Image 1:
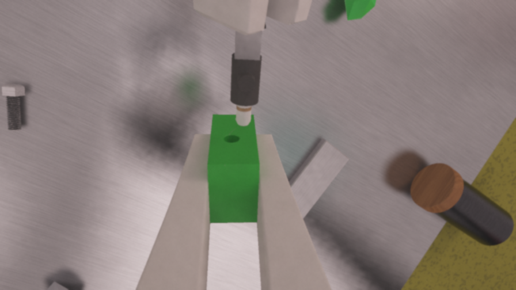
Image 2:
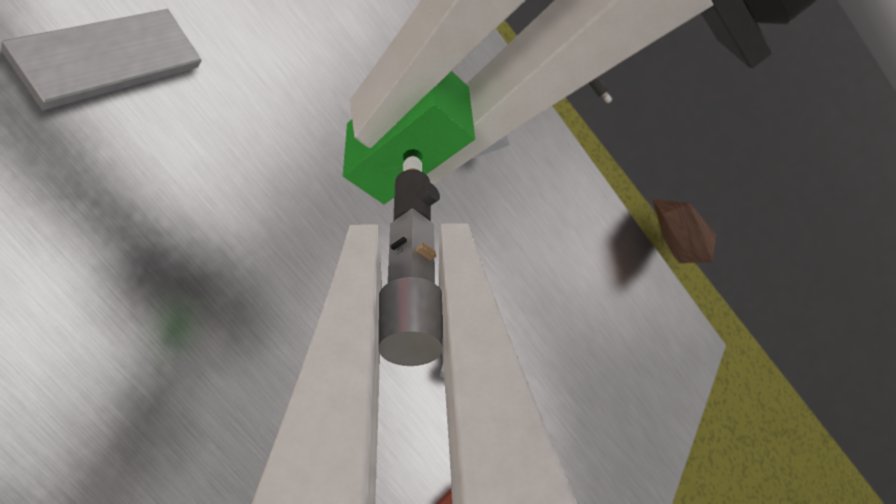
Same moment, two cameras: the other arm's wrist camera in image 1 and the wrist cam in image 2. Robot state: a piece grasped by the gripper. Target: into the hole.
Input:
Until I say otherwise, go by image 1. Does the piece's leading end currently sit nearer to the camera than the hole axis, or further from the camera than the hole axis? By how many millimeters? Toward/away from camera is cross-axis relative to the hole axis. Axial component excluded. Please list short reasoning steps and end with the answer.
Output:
Image 1: tip at (243, 123), hole at (231, 138)
Image 2: tip at (412, 161), hole at (412, 157)
Let g be the gap along the axis, d the offset away from image 1's camera, and s the offset to the right in image 1
s ≈ 3.2 mm
In image 1 it looks 4.1 mm out along the axis: 0.87 g + 0.49 d - 0.01 s = 4.1
In image 2 it looks 0.0 mm across the axis (right is positive): -0.74 d - 0.68 s = 0.0
Solving: g = 6.4 mm, d = -2.9 mm
Answer: nearer, 2.9 mm
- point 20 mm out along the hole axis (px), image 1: (231, 71)
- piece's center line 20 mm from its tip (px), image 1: (247, 51)
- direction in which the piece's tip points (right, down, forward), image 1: [-0.07, 0.86, 0.51]
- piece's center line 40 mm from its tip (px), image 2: (411, 310)
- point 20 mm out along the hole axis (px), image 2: (414, 221)
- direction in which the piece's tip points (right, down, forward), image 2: [-0.03, -0.75, 0.66]
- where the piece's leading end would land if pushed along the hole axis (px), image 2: (412, 142)
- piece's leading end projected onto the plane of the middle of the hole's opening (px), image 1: (242, 143)
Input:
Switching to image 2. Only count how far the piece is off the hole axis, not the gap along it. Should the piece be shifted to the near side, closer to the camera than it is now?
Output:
No
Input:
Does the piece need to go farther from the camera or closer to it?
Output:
Farther from the camera, by 4.4 mm.
